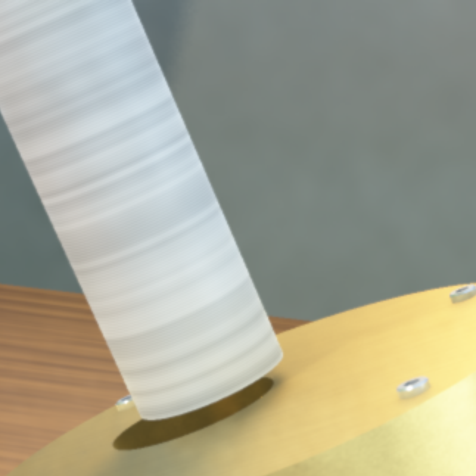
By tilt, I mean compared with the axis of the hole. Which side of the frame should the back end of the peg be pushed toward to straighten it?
Right
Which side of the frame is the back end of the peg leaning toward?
Left
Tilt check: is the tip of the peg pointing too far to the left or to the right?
right
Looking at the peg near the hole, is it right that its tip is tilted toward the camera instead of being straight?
No
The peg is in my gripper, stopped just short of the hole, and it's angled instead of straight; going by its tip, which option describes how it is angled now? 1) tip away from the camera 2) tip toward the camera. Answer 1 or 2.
1
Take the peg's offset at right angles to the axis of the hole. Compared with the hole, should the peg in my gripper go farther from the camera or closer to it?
It should go closer to the camera.
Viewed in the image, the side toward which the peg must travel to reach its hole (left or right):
Left
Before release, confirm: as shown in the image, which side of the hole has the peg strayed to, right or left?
Right
